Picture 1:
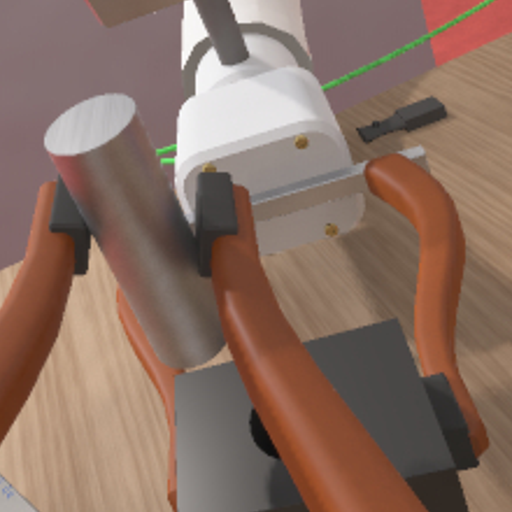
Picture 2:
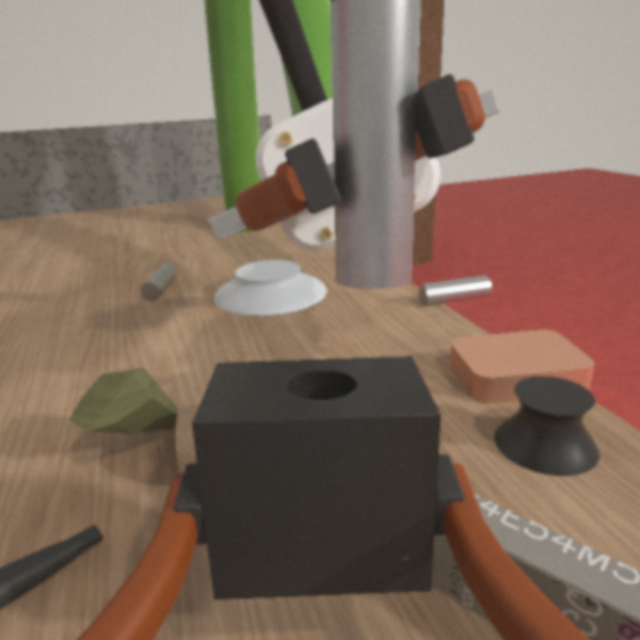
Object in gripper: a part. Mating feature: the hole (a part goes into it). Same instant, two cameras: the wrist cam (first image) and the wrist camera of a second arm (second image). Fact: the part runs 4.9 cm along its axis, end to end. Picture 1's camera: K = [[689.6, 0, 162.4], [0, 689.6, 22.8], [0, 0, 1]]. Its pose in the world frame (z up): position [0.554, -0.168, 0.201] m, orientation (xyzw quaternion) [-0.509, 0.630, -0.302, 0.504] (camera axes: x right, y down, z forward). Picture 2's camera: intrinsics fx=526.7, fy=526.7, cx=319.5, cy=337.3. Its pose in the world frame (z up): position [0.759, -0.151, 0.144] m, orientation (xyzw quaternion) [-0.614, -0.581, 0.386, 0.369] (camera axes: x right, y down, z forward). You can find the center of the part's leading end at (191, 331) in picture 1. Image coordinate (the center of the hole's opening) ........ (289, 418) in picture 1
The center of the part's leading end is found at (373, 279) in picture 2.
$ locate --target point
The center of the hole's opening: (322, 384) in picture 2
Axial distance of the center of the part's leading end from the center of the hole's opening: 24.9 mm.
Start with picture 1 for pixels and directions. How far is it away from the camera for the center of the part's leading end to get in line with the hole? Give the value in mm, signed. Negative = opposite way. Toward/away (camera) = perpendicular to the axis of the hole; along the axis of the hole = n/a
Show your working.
Picture 1: tip at (191, 331), hole at (289, 418)
Picture 2: tip at (373, 279), hole at (322, 384)
Let g be the gap along the axis, d the offset away from picture 1's camera, and s the offset to the right in picture 1
s ≈ -9.7 mm
In picture 1 it looks 19.3 mm out along the axis: 0.58 g + 0.81 d + 0.04 s = 19.3
In picture 2 it looks 21.1 mm out along the axis: 0.91 g - 0.4 d - 0.12 s = 21.1
Solving: g = 24.8 mm, d = 6.6 mm
=> -6.6

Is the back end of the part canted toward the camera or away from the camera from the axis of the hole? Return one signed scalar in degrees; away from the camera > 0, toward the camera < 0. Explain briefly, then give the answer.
Tip at (191, 331)
30 mm back along its center line: (133, 212)
If it were straight, that would be at (133, 212)
The difference has a component of 0.0 px away from the camera
At about 3.6 px/mm, that's 0.0 / 3.6 = 0.0 mm
Its back end leans asin(0.0 / 30) = 0° that way
=> 0
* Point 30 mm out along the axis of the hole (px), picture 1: (242, 312)
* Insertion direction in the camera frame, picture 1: [0.35, 0.85, 0.40]
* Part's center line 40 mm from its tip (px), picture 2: (374, 62)
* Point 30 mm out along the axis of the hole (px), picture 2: (318, 253)
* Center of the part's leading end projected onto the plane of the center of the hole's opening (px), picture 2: (372, 389)
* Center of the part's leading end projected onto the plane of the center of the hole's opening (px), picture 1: (232, 414)
